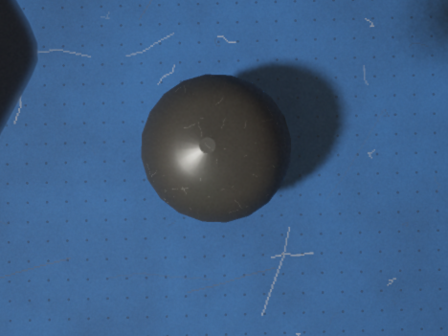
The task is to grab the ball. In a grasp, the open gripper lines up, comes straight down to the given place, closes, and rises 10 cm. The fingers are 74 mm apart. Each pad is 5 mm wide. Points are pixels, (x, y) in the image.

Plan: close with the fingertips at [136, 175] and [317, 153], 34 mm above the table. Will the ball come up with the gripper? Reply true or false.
true
